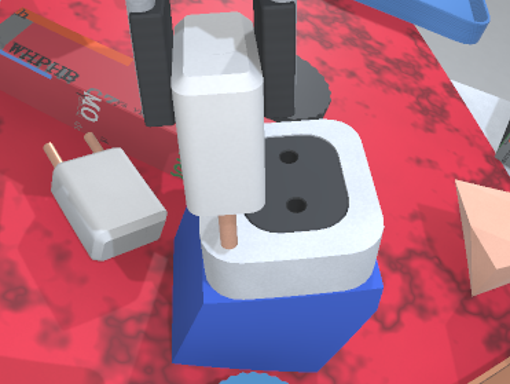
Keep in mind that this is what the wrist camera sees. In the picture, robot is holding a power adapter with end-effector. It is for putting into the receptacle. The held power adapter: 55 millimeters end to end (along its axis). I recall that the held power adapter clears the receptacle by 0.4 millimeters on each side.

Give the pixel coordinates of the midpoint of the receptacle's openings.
(292, 179)

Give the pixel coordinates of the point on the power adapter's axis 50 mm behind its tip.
(215, 59)

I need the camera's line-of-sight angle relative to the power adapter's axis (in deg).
42.9°

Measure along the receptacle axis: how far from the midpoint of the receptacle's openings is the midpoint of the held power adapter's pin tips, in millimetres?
4.0 mm

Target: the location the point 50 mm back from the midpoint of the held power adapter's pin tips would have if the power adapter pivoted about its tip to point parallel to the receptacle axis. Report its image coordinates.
(216, 71)

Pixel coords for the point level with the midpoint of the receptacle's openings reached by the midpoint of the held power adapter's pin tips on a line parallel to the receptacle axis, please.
(227, 226)

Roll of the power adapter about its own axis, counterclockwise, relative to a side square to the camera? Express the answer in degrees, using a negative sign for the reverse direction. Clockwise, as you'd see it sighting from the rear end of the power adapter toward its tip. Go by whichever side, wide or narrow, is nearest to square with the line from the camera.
0.0

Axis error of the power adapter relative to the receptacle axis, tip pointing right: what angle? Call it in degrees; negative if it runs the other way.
0.4

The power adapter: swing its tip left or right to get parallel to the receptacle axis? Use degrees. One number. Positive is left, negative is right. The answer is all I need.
0.4

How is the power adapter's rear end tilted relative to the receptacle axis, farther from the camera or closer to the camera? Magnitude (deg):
farther, 5.1°

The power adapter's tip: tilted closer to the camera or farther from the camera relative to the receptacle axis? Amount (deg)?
closer, 5.1°

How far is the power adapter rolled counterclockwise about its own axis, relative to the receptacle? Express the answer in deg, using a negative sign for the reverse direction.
1.2

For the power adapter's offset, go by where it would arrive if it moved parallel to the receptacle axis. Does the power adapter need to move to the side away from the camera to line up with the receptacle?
Yes

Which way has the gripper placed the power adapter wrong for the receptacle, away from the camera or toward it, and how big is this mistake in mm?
Toward the camera, 16.8 mm.

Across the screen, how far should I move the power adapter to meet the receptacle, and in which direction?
18.3 mm to the right

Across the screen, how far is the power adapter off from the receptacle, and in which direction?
18.3 mm to the left
